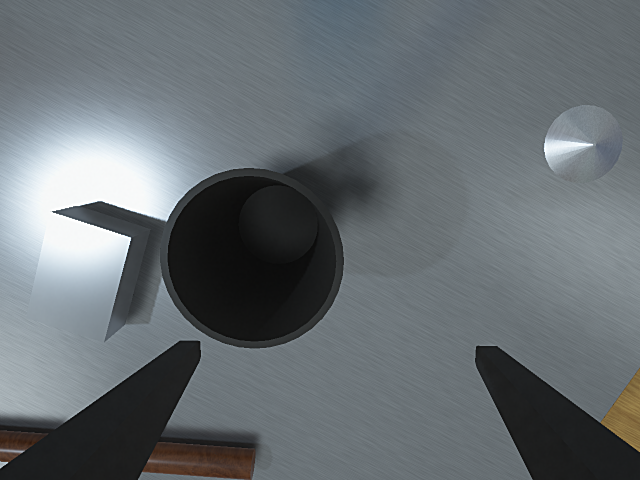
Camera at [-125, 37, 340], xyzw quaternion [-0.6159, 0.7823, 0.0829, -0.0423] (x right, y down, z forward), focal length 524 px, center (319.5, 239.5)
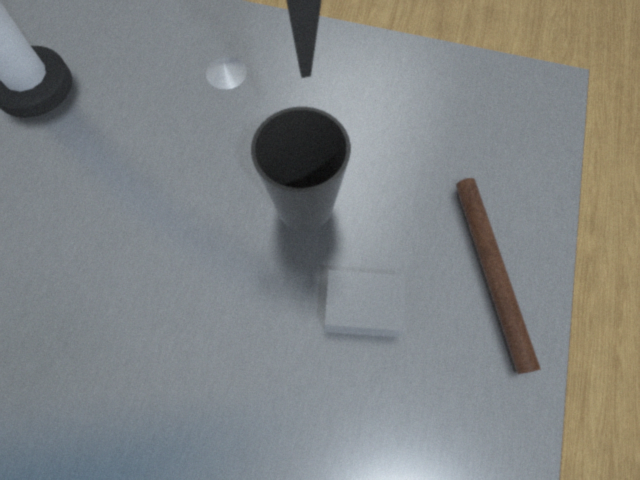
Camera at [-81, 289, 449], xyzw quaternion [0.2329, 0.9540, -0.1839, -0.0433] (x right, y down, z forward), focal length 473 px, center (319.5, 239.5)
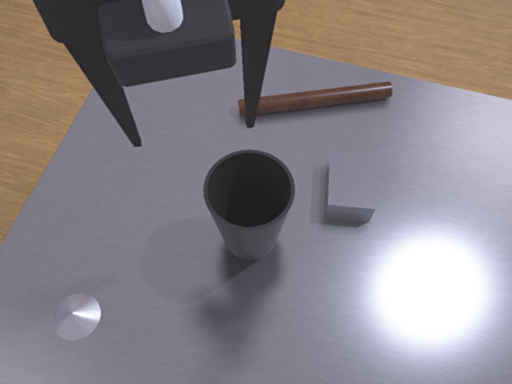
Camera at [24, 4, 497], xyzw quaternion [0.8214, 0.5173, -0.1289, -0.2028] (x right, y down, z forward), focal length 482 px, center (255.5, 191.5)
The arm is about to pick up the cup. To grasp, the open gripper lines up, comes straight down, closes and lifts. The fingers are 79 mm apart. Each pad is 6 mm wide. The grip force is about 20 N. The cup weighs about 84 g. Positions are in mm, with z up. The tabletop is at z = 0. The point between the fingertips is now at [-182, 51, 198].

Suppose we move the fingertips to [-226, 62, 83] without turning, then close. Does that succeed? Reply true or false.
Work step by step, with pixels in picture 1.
Open fingertips: [261, 346] and [413, 348]
Their height above the table: 83 mm
Way in: clear.
Between the pads: nothing. They close 7 mm to the side of it.
Answer: false
